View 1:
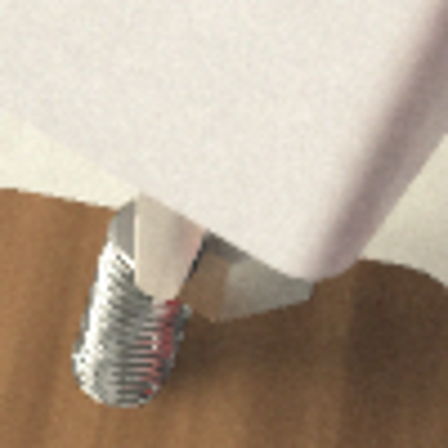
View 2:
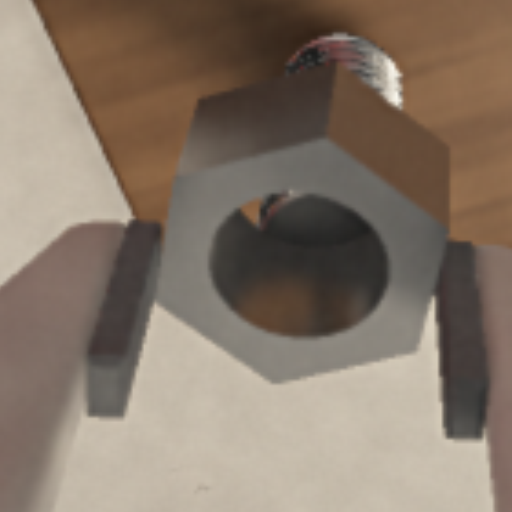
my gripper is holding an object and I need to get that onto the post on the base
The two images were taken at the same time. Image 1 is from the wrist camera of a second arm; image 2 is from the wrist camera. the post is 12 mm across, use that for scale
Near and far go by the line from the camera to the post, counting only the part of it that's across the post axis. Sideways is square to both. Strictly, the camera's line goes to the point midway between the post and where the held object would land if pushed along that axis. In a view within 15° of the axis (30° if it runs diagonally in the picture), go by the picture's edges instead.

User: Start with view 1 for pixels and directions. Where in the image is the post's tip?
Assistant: (162, 233)

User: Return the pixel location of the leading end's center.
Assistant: (224, 249)

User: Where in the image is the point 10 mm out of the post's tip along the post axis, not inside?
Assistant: (180, 177)

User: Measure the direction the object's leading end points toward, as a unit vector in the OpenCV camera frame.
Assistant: [0.01, 0.57, 0.82]

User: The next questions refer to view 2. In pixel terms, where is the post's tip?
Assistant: (328, 250)

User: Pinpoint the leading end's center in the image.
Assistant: (312, 180)

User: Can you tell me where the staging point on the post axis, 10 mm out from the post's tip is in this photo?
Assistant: (322, 332)

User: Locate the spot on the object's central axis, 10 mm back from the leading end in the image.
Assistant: (299, 265)

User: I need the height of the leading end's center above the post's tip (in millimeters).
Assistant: 0.9 mm

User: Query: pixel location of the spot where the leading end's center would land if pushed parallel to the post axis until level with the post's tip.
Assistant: (313, 173)

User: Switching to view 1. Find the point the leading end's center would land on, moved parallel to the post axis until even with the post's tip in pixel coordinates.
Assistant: (223, 254)

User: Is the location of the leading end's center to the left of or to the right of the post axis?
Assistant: right

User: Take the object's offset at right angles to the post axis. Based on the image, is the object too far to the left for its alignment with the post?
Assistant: No

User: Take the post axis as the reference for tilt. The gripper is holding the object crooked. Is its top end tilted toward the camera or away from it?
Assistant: away

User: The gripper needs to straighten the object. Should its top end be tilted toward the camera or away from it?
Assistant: toward

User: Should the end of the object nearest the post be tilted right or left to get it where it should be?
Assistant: left

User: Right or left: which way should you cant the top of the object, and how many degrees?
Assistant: Right, 3 degrees
